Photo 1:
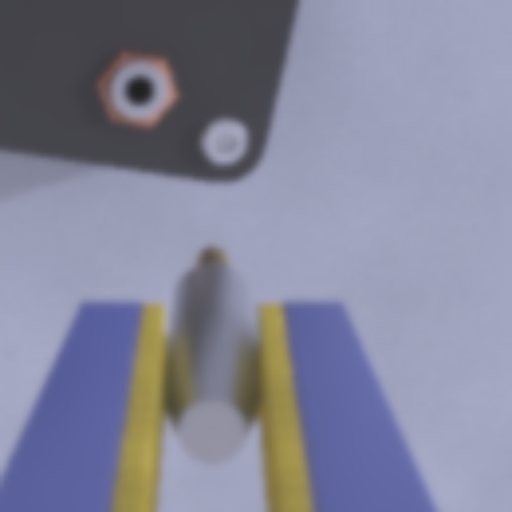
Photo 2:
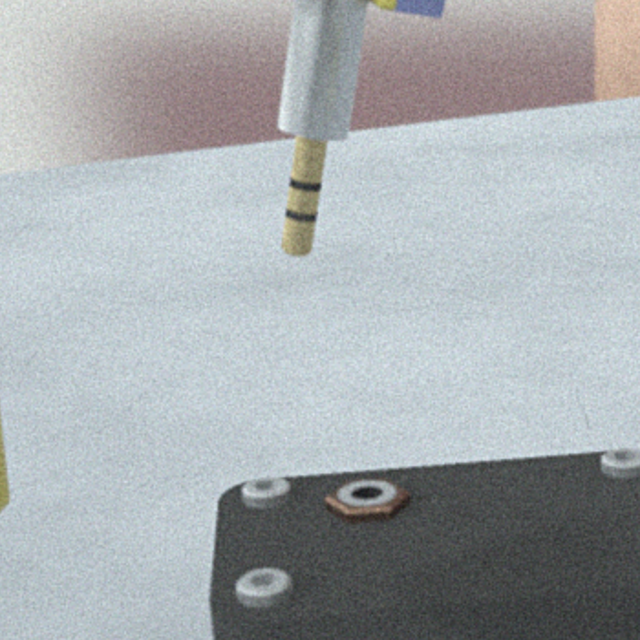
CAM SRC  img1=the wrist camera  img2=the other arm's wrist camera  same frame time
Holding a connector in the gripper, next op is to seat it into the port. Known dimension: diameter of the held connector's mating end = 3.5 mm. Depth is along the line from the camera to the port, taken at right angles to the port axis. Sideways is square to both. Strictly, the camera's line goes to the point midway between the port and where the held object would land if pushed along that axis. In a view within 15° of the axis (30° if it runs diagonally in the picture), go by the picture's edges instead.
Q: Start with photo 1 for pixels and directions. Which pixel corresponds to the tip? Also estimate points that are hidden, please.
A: [212, 261]
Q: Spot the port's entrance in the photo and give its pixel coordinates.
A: [139, 91]
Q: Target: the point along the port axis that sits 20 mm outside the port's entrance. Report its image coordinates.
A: [168, 135]
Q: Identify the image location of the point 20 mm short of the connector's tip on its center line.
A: [212, 323]
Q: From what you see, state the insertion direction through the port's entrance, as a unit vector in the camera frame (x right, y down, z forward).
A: [-0.20, -0.37, 0.91]
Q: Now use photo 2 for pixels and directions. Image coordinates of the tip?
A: [295, 253]
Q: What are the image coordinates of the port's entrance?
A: [367, 493]
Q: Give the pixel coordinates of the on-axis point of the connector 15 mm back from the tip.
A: [314, 122]
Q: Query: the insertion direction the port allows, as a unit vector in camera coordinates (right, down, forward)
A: [0.02, 0.93, 0.37]
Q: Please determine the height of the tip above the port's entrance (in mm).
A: 25.2
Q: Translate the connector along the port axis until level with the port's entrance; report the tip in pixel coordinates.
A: [312, 458]
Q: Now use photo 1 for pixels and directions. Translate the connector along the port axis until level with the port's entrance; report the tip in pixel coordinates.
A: [170, 189]
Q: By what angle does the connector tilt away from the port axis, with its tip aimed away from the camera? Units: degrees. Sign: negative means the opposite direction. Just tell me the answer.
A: 9
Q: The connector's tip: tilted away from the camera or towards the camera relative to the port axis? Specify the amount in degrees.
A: 9° away
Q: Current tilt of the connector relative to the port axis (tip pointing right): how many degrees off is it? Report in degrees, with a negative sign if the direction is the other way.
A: 8
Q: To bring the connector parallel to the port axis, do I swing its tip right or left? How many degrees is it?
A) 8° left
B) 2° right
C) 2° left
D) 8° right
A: A
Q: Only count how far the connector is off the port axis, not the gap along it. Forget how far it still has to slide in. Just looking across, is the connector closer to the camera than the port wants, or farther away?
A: farther away
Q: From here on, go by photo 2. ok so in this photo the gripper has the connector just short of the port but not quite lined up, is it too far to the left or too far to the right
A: too far to the left
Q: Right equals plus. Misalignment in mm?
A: -6.0 mm
